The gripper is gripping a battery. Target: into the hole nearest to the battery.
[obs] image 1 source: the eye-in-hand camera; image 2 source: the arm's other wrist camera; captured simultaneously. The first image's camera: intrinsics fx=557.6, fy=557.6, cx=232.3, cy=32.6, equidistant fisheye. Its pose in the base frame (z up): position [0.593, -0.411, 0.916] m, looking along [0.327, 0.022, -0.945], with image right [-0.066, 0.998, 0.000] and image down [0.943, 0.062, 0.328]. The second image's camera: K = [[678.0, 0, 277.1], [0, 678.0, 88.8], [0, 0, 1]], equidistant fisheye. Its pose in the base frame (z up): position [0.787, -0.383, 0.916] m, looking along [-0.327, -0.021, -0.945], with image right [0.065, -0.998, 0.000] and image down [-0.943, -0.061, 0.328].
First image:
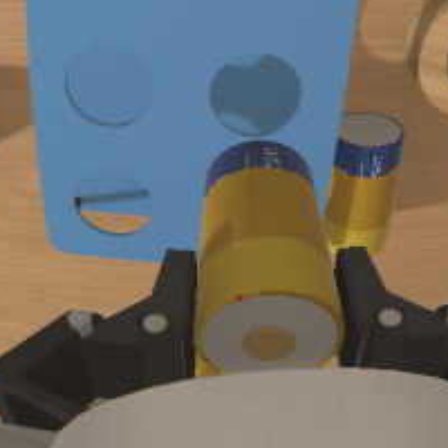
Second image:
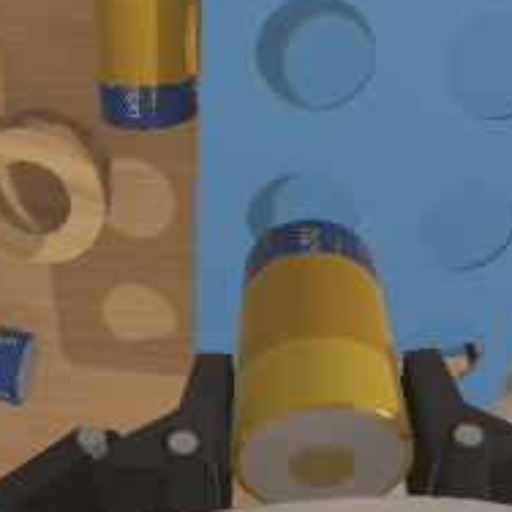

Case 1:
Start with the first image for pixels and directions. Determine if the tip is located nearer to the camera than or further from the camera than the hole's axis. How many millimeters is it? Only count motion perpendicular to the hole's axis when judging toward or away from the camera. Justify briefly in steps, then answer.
The first image: tip at (258, 186), hole at (256, 96)
The second image: tip at (309, 275), hole at (300, 221)
Let g be the gap along the axis, d the offset away from the first image's camera, and s the offset to the right in the first image
s ≈ -1.5 mm
In the first image it looks 27.4 mm out along the axis: 0.43 g + 0.9 d + 0.01 s = 27.4
In the second image it looks 13.6 mm out along the axis: 0.51 g - 0.86 d + 0.02 s = 13.6
Solving: g = 43.2 mm, d = 9.8 mm
Answer: further, 9.8 mm
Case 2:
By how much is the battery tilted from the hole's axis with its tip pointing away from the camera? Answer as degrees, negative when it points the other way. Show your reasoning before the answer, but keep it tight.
If it were straight, the battery would be seen about 35° from end-on
It's seen about 35° from end-on
Its rear end leans 35 - 35 = 0°
Answer: 0
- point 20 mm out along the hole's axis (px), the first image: (258, 122)
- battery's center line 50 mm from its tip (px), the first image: (267, 306)
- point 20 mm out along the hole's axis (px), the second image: (303, 256)
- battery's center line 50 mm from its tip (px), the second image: (319, 421)
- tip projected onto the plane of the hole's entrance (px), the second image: (303, 194)
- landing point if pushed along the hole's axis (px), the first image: (254, 119)
